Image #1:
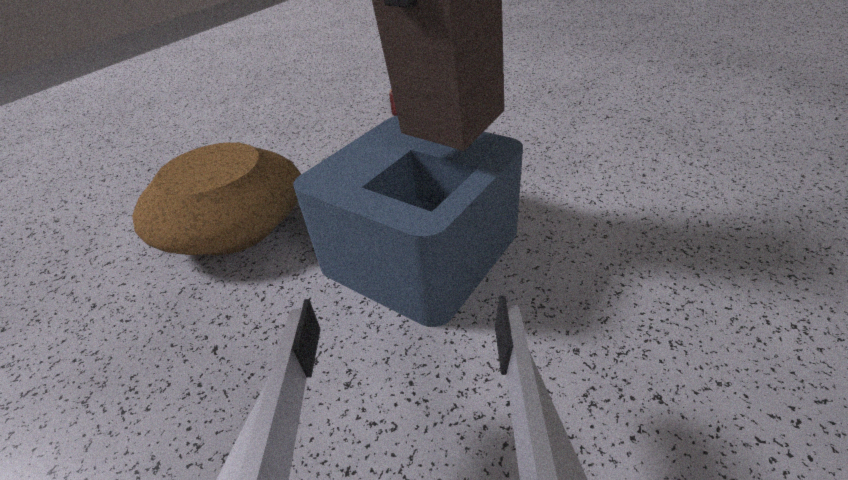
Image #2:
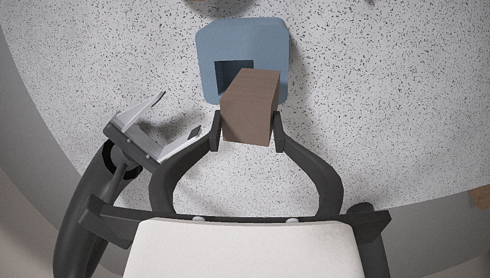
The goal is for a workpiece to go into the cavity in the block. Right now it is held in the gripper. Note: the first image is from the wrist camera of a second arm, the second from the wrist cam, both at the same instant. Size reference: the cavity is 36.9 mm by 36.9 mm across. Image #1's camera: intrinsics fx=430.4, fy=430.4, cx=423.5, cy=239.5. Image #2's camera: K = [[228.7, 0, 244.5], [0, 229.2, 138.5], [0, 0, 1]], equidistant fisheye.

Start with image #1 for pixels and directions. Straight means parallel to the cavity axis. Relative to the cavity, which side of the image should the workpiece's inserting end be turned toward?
Left
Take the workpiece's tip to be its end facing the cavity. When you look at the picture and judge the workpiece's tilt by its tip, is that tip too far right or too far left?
The tip is too far right.
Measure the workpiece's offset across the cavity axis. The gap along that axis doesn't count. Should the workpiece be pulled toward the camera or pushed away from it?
pulled
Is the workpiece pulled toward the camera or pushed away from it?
pushed
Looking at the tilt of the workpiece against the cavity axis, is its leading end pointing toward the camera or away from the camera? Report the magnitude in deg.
5.5° away
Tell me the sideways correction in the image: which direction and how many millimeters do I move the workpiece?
Left, 16.0 mm
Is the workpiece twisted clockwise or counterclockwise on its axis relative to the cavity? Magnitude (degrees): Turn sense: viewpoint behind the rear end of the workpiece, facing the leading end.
2.5° clockwise
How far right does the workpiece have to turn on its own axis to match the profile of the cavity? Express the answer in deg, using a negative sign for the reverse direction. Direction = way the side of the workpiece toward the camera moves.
2.5
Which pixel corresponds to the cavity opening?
(420,177)
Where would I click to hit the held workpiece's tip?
(452,122)
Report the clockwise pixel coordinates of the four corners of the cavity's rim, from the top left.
(361,187), (411,149), (478,168), (431,211)
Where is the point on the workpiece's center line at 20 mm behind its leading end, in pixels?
(447,79)
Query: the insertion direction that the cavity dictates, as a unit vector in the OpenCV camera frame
[0.08, 0.76, 0.64]
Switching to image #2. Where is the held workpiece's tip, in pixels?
(260,86)
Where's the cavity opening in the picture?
(234,78)
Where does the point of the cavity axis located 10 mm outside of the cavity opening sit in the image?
(233,82)
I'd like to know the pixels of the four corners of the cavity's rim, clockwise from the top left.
(214,61), (253,59), (254,95), (218,95)
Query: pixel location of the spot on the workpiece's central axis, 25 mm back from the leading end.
(255,99)
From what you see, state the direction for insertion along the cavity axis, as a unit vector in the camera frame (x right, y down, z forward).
[0.11, -0.61, 0.78]
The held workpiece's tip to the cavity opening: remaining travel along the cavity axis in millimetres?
15.5 mm
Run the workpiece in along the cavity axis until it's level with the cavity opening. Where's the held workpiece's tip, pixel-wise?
(261,80)
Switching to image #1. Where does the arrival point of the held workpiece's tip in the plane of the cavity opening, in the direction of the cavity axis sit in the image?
(454,152)
